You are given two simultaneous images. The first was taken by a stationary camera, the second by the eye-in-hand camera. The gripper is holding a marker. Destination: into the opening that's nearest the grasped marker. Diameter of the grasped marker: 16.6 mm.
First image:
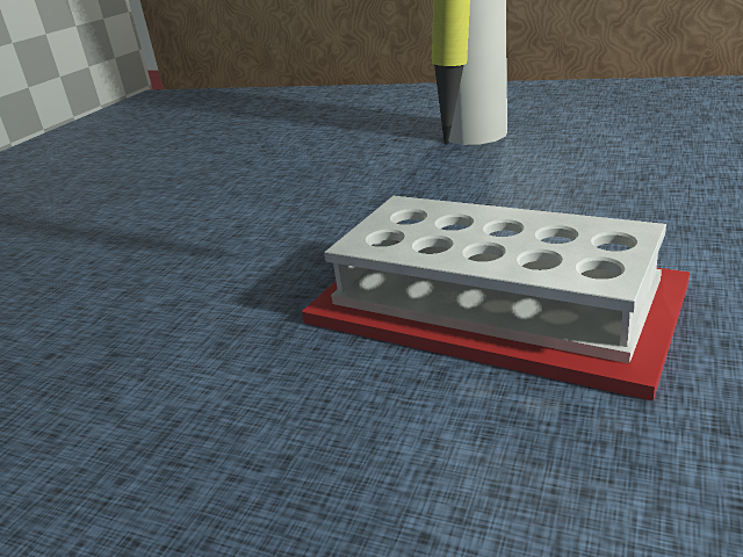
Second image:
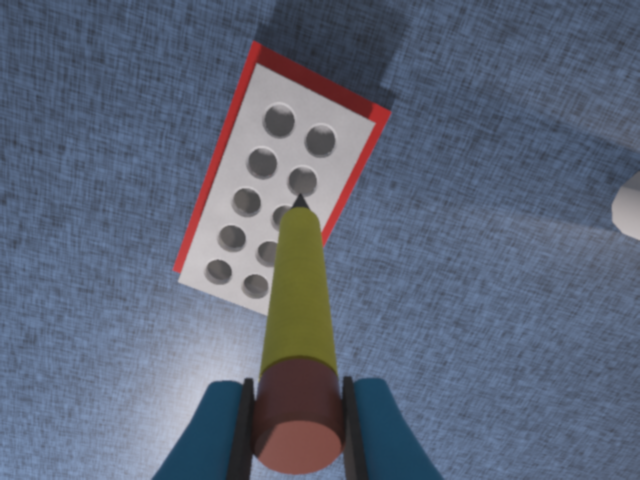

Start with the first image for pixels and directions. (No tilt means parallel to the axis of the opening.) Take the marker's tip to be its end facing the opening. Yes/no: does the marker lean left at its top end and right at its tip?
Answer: no
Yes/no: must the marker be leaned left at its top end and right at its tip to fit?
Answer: yes
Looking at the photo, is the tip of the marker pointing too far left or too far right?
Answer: It's pointing too far left.
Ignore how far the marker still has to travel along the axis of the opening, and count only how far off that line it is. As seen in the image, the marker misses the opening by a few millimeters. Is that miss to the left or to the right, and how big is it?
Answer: To the left, 2 mm
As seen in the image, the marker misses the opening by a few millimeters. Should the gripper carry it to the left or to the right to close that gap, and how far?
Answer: To the right, 2 mm
